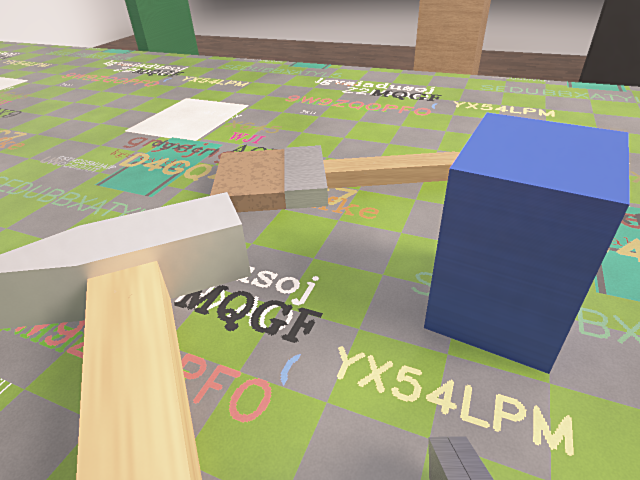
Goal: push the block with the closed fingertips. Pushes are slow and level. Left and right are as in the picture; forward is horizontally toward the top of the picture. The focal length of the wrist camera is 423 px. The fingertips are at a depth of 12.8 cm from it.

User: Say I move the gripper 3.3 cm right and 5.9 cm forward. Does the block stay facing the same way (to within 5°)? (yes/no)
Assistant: yes
